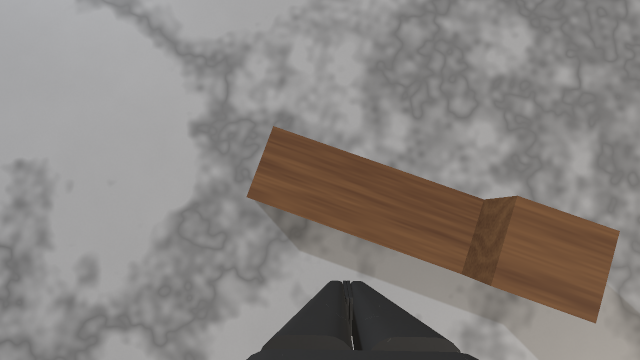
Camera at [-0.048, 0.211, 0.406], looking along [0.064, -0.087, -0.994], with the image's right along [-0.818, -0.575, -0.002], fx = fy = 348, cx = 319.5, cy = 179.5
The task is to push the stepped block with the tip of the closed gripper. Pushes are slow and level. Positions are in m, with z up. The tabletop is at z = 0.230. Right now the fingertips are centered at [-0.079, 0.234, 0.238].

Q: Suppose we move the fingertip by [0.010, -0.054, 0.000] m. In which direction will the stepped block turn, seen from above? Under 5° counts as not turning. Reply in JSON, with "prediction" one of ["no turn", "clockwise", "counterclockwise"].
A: {"prediction": "clockwise"}

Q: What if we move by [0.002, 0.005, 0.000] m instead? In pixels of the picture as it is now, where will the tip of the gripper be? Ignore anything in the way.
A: [335, 303]
